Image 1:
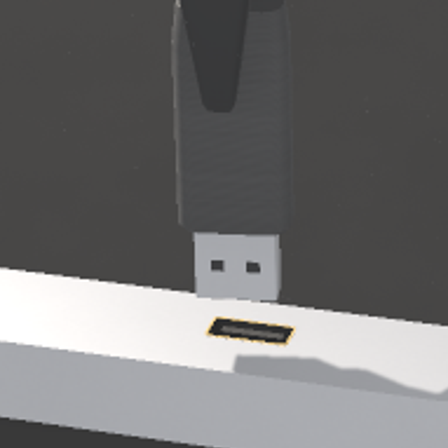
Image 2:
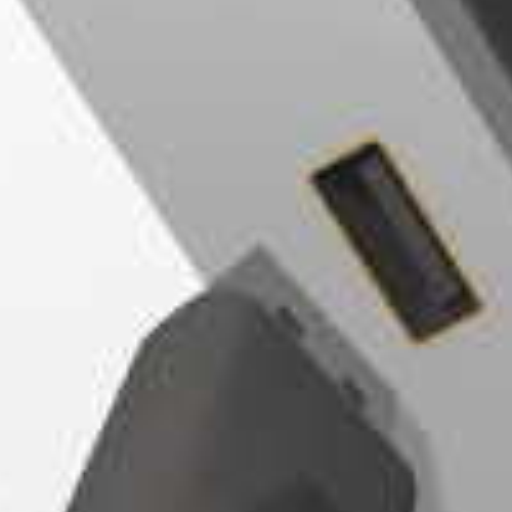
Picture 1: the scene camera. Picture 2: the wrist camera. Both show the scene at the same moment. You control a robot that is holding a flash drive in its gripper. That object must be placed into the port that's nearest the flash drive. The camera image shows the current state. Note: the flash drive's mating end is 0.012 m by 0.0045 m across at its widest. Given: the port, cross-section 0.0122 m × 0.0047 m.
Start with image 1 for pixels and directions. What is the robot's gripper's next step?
Turn the flash drive 9° clockwise, as seen from its back end. Shift the flash drive 1.6 mm right and 4.9 mm away from the camera. Then guide it straight in.

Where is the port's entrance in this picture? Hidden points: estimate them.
x=250, y=331

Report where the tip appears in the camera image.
x=238, y=292

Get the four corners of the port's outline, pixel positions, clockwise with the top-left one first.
x=216, y=317, x=294, y=328, x=285, y=344, x=206, y=334

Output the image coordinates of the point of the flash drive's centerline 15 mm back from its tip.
x=235, y=203

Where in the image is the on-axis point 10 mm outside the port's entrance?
x=248, y=273

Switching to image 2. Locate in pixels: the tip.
x=302, y=344

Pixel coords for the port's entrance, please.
x=396, y=242

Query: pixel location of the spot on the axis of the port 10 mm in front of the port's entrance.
x=379, y=301

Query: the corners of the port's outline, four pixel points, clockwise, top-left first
x=307, y=176, x=376, y=137, x=483, y=308, x=415, y=345

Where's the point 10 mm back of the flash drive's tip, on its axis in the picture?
x=281, y=412

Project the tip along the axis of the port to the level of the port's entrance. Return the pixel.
x=322, y=284

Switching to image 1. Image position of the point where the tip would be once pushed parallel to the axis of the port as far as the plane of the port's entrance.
x=240, y=349
